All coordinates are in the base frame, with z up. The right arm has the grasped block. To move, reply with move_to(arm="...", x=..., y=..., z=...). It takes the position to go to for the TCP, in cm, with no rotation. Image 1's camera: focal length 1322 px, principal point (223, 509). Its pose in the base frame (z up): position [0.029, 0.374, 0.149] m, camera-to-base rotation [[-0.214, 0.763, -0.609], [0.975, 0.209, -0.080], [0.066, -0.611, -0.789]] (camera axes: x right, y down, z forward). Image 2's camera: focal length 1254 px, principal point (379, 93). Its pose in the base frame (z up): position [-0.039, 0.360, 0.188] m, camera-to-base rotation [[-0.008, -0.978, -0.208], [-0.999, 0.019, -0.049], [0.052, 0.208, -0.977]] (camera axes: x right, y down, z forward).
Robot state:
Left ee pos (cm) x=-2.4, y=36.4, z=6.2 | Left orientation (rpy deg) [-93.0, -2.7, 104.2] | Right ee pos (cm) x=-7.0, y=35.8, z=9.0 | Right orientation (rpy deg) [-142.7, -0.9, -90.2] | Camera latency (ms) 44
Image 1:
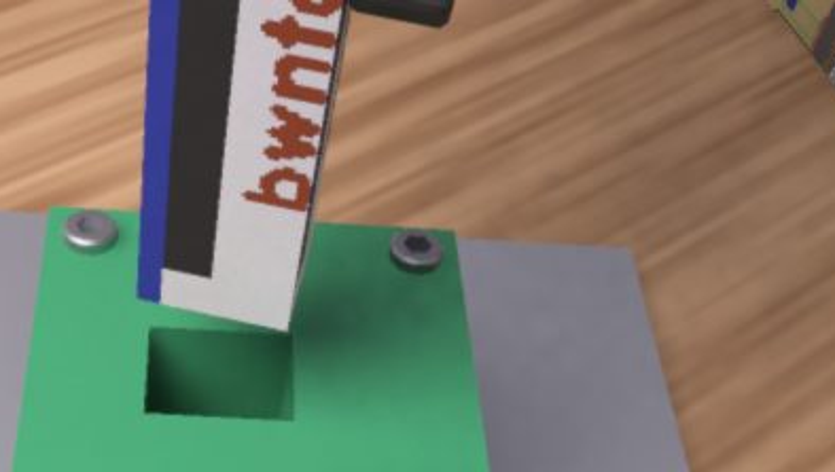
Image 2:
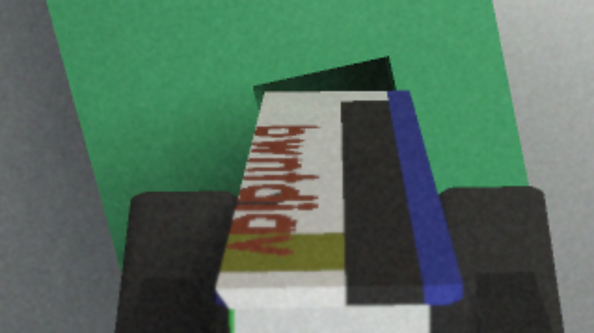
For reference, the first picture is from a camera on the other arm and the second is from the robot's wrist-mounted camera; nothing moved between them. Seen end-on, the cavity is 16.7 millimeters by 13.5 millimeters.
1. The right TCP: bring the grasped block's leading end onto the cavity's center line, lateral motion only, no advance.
move_to(arm="right", x=-7.1, y=35.8, z=9.0)

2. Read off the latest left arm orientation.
[-93.0, -2.7, 104.2]

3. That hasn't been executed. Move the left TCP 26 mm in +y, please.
move_to(arm="left", x=-2.4, y=39.0, z=6.2)
